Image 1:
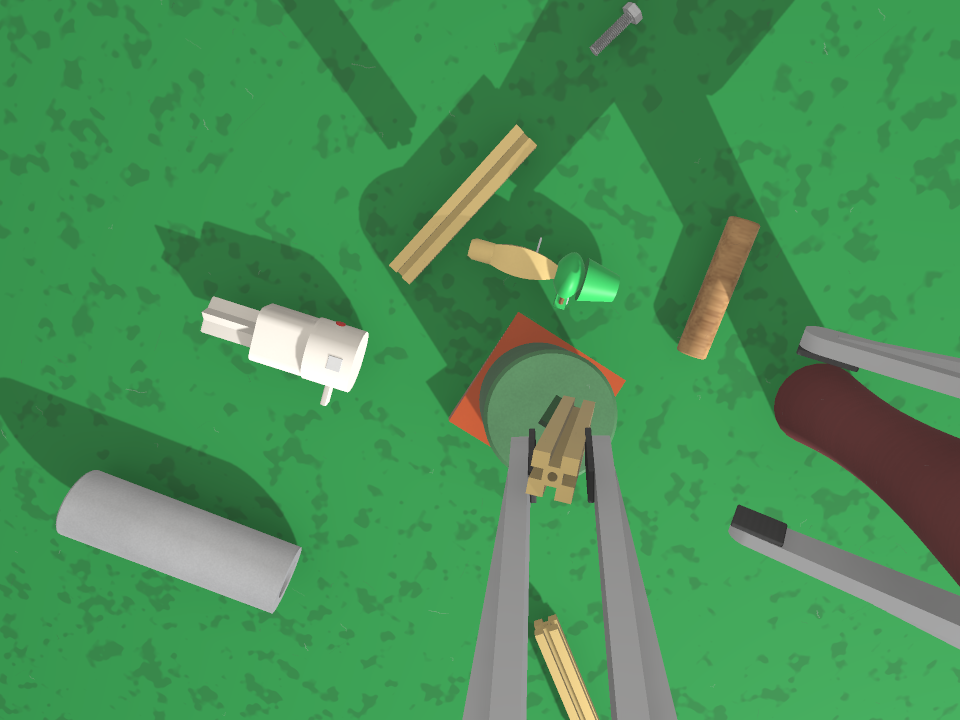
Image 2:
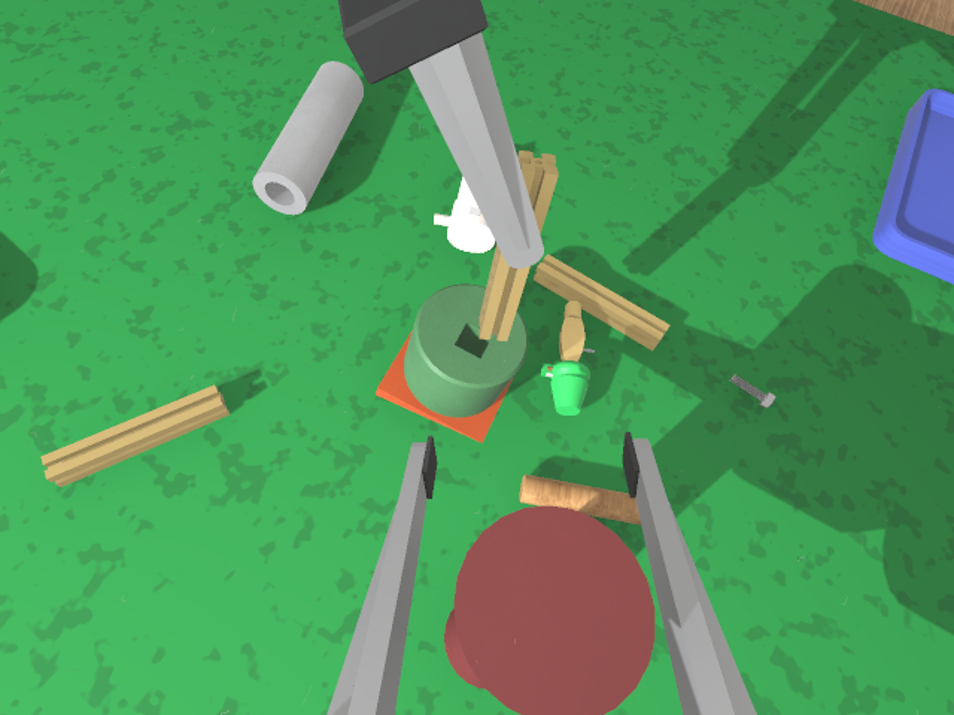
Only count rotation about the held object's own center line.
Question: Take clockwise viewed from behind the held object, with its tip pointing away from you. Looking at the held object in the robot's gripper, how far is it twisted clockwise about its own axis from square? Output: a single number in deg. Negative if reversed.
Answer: 12
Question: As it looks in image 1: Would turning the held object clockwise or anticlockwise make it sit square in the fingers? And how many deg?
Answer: 12° anticlockwise
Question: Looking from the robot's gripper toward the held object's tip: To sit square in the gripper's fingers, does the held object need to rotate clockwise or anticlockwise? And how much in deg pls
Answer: 12° anticlockwise
